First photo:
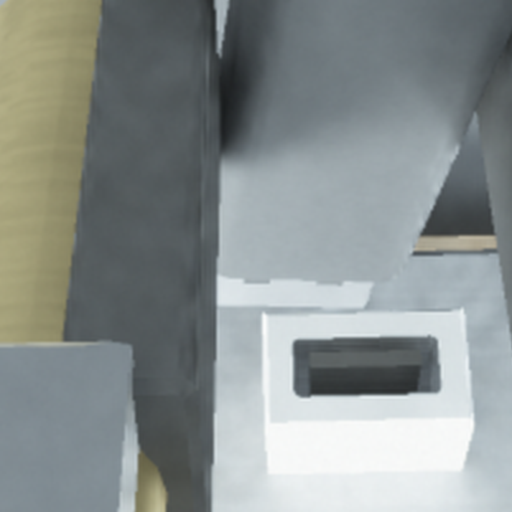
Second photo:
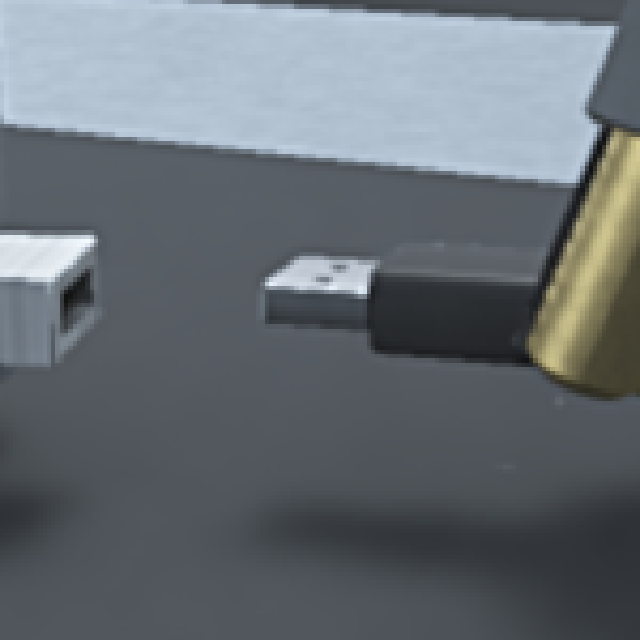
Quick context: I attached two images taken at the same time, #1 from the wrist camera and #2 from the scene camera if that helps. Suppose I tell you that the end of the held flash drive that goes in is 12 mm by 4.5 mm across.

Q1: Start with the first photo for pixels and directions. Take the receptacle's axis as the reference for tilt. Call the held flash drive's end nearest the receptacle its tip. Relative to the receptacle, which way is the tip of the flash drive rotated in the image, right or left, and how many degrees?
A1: Left, 7 degrees

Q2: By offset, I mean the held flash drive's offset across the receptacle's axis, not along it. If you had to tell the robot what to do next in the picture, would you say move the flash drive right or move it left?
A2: I'd say move it right.

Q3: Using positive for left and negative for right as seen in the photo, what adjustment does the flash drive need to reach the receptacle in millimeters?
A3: -7 mm

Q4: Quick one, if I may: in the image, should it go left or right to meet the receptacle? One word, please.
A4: right
